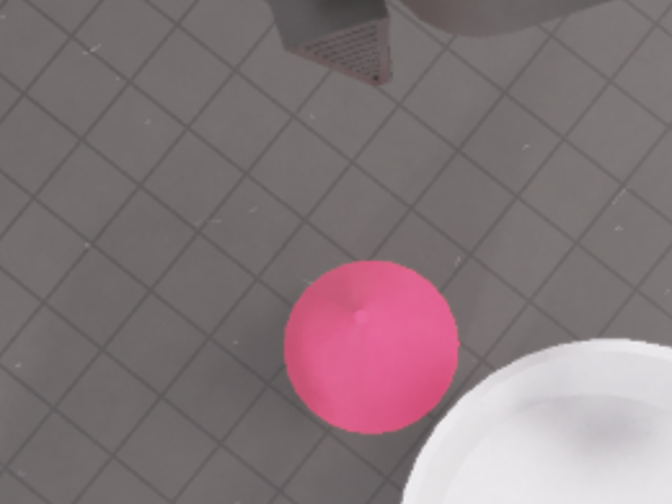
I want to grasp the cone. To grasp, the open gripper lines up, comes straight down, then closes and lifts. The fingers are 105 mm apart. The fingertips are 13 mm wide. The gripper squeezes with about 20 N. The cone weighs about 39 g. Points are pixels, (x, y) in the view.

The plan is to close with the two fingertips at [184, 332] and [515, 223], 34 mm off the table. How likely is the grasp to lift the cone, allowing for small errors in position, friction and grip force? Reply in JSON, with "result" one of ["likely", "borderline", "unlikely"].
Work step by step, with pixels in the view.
Way in: clear.
The fingers overlap it by 1 mm from their tips.
They only catch its edge, so the first finger pushes it aside.
Answer: {"result": "unlikely"}
